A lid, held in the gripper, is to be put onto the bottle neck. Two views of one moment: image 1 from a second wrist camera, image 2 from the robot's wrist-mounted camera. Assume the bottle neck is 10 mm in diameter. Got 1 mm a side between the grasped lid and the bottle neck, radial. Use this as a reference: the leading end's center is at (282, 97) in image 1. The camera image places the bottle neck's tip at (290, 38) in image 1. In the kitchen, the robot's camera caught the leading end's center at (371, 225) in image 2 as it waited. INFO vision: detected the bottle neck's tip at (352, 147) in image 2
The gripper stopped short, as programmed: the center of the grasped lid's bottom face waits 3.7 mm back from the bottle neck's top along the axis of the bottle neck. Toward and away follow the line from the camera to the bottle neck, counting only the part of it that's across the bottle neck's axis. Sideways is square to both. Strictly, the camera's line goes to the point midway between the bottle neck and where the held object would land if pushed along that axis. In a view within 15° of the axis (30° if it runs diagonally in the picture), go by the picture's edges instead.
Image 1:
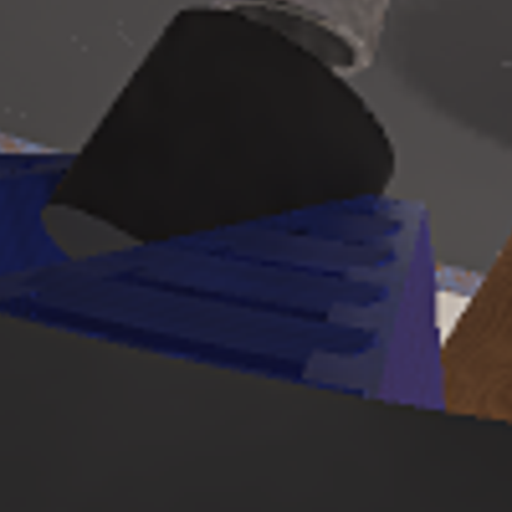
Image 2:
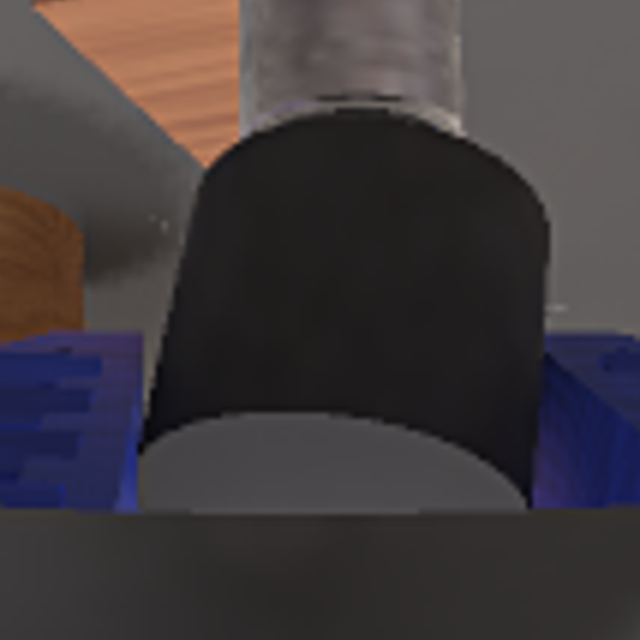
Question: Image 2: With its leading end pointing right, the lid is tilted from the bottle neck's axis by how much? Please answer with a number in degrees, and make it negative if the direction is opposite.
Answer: 8
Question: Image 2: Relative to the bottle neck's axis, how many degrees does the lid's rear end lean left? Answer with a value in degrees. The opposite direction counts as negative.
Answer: 8
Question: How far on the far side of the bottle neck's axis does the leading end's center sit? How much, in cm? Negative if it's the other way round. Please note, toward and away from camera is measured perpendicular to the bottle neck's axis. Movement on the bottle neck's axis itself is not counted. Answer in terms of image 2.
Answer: 0.0
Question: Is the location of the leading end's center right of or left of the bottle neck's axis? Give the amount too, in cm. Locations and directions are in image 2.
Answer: Right, 0.1 cm
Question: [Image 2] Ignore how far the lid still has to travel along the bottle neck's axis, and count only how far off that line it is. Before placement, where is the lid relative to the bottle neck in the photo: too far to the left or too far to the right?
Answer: It's too far to the right.
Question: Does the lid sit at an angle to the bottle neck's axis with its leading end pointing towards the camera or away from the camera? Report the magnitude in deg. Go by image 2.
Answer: Away, 15°
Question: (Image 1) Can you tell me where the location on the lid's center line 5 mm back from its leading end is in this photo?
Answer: (238, 166)
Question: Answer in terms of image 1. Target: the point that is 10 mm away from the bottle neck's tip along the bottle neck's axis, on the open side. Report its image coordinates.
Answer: (245, 199)
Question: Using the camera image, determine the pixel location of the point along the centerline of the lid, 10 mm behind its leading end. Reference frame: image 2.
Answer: (342, 425)
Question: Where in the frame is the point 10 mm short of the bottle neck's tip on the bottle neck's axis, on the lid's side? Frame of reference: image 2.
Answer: (358, 364)
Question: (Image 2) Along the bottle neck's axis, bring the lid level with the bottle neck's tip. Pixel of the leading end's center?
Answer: (368, 146)
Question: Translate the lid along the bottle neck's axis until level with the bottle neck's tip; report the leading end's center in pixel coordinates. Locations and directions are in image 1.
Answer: (299, 38)
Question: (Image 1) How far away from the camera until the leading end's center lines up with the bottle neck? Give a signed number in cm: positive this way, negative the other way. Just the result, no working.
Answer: 0.1
